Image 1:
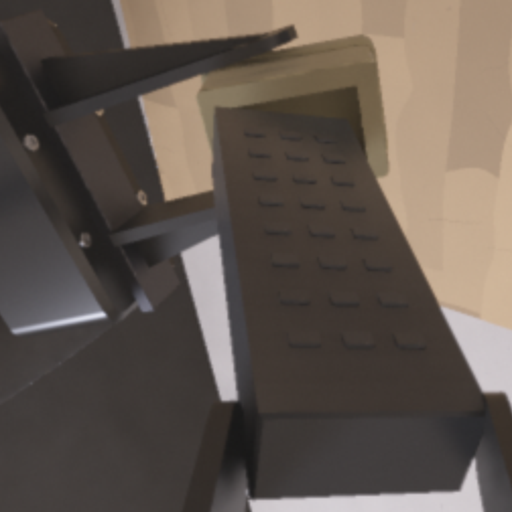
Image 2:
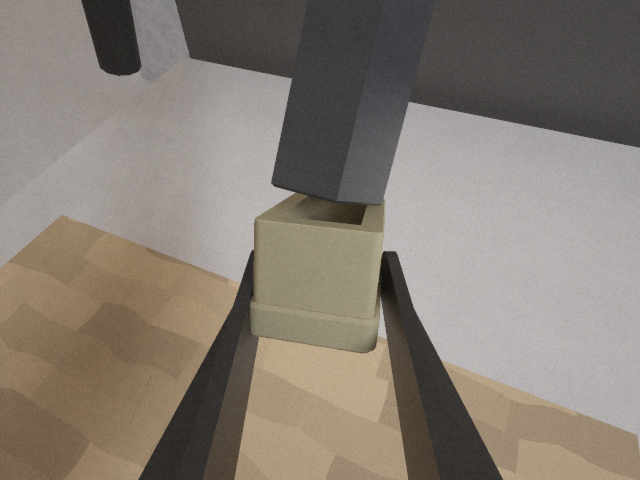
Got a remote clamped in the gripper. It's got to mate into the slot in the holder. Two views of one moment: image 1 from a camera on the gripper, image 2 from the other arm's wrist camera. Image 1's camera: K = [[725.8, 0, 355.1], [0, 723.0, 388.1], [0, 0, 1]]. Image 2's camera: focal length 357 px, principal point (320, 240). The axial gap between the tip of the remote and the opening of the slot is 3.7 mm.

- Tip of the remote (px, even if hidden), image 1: (278, 145)
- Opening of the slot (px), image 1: (296, 135)
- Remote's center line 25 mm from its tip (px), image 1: (290, 186)
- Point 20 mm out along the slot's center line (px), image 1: (294, 158)
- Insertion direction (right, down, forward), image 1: [-0.04, -0.57, 0.82]
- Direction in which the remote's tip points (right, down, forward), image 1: [-0.20, -0.65, 0.73]
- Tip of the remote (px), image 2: (332, 197)
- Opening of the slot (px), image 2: (331, 206)
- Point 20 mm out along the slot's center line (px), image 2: (336, 136)
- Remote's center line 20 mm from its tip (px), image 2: (349, 125)
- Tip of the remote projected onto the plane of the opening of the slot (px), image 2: (331, 210)
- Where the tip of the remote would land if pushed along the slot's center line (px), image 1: (279, 141)
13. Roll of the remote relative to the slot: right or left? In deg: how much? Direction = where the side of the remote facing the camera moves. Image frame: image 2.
18 deg left
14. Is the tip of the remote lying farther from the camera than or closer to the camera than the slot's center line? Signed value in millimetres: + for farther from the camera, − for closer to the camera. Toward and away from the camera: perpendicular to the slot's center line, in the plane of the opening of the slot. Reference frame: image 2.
-5.0
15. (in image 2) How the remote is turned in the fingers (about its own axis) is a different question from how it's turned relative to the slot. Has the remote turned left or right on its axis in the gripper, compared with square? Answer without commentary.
Left
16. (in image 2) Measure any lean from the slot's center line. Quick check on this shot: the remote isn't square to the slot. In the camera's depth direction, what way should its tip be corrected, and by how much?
Away from the camera, 7°
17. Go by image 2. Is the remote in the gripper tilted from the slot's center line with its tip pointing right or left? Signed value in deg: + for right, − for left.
-9
